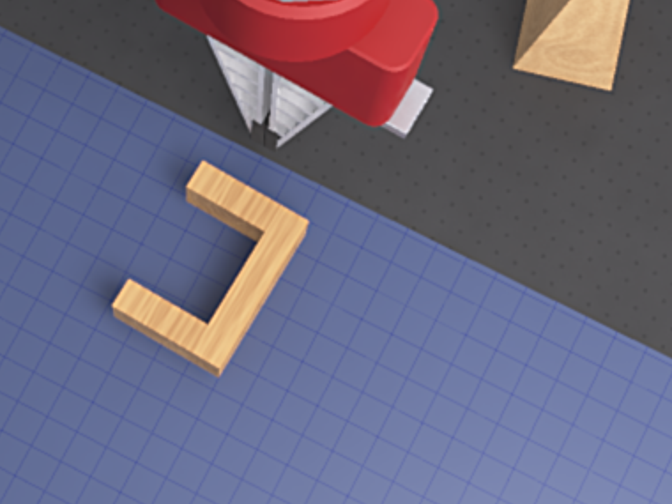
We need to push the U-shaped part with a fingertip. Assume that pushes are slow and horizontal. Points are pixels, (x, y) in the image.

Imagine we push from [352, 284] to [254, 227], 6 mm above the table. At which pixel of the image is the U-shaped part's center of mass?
[222, 276]

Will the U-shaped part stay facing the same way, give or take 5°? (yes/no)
no
